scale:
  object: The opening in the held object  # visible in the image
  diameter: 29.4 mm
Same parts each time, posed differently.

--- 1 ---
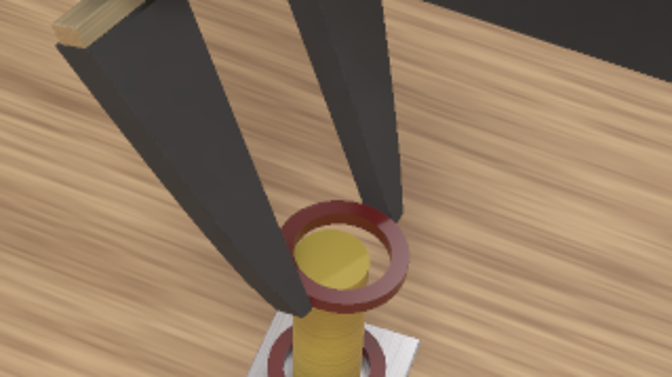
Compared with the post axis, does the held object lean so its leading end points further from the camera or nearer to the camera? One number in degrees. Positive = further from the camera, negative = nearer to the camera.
-2
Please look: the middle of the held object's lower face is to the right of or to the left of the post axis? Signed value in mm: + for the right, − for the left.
3.1
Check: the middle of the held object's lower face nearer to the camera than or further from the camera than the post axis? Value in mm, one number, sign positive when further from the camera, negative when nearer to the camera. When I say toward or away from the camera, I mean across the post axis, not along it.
-2.1
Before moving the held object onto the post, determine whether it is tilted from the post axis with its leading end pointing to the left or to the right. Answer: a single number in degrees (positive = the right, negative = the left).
-2
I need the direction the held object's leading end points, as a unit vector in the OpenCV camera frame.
[-0.09, 0.54, 0.83]

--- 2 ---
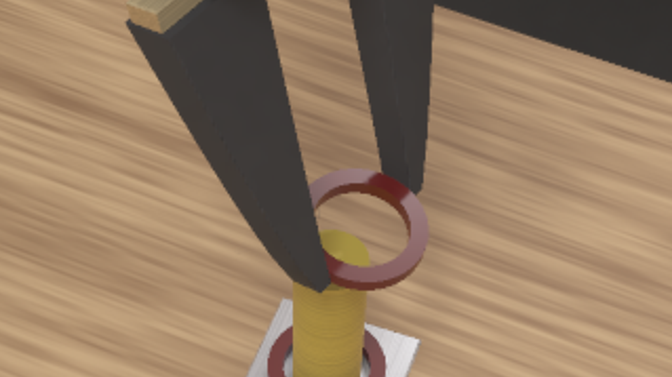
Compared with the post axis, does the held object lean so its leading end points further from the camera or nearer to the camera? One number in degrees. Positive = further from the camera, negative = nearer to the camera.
4
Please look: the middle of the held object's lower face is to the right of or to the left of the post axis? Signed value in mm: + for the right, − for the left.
8.0
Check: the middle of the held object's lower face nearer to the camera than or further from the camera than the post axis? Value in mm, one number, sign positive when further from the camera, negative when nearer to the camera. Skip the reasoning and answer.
2.1
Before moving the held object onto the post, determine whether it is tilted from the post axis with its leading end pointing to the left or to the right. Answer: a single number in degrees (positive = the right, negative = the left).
-6
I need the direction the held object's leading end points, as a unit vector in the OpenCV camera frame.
[-0.15, 0.44, 0.88]

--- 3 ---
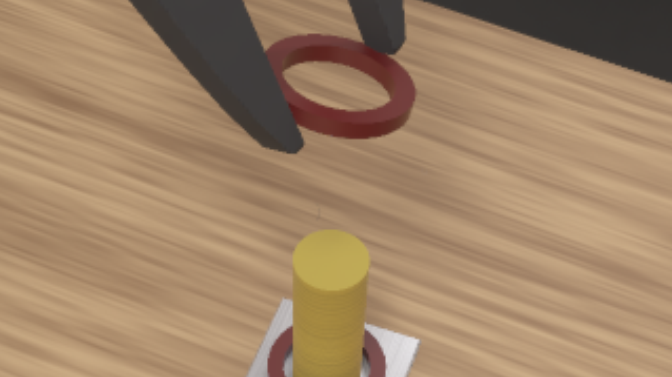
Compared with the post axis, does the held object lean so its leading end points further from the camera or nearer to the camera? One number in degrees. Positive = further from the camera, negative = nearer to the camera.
-14
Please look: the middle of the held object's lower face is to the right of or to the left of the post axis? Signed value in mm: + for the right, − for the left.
-0.8
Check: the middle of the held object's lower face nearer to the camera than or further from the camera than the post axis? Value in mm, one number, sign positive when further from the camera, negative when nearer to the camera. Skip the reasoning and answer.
-4.1
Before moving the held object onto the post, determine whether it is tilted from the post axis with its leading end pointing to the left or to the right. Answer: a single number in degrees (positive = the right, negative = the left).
-9
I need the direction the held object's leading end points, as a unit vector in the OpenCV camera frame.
[-0.21, 0.69, 0.69]

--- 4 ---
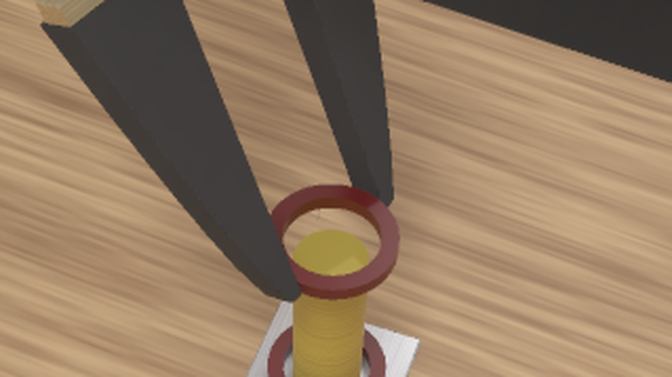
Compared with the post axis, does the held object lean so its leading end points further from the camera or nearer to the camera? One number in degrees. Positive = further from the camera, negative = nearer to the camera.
0
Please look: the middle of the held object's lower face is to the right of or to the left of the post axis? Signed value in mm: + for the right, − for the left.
0.0
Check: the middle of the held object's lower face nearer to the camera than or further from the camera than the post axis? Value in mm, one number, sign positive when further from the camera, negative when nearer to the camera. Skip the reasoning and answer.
0.0
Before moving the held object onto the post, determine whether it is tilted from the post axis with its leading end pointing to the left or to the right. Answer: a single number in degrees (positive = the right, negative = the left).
0
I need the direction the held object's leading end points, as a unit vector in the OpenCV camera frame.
[-0.05, 0.52, 0.85]

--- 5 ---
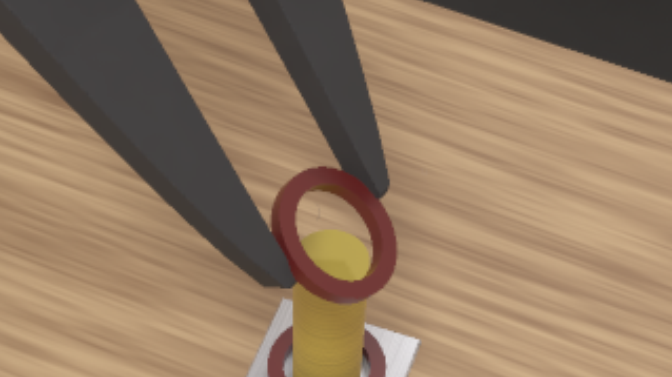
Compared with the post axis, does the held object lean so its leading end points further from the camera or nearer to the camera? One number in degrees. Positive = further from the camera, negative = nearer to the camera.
10
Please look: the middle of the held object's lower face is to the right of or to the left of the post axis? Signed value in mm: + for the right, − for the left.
-0.5
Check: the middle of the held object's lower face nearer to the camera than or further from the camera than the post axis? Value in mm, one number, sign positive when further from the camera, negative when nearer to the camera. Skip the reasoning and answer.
-9.3
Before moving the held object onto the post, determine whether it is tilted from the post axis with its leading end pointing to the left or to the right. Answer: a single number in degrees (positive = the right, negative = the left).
-32
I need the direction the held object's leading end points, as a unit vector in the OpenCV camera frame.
[-0.57, 0.28, 0.77]

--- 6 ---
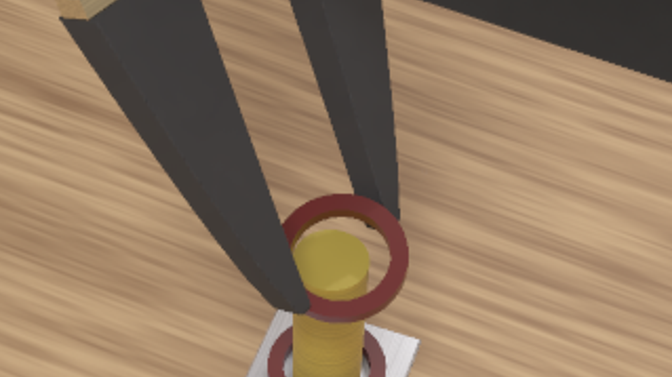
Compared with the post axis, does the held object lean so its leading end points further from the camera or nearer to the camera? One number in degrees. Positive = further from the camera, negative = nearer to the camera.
13
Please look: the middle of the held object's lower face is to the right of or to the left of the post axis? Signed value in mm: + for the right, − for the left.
3.0
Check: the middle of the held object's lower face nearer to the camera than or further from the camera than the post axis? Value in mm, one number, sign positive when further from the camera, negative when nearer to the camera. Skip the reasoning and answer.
-5.4
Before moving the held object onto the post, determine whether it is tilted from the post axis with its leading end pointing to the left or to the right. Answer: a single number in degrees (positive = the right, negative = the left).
3
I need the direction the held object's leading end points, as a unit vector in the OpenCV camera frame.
[0.02, 0.32, 0.95]

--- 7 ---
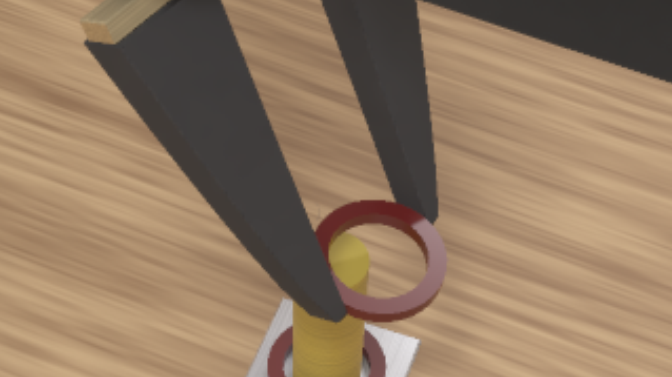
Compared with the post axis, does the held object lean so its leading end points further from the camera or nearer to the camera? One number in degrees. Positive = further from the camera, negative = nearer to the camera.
3
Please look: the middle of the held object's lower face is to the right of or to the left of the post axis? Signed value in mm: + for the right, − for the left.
13.6
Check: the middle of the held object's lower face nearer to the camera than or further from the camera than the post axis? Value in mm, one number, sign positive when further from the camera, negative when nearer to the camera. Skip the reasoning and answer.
-8.9
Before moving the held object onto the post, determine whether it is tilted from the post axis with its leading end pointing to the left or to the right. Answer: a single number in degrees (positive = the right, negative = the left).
-4
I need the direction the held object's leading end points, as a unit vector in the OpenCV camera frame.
[-0.12, 0.47, 0.88]

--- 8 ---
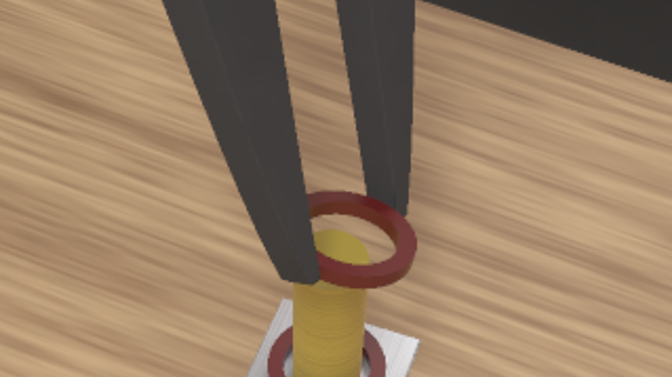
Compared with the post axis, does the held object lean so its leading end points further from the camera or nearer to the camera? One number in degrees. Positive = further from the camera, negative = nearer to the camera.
-14
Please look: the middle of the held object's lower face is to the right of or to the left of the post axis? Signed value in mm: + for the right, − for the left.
4.5
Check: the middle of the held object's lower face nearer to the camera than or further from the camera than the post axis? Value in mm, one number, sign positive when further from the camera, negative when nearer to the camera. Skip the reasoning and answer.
-3.1
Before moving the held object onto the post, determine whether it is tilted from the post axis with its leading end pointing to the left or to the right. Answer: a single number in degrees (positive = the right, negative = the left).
-9
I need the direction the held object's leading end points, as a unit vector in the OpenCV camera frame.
[-0.21, 0.69, 0.69]
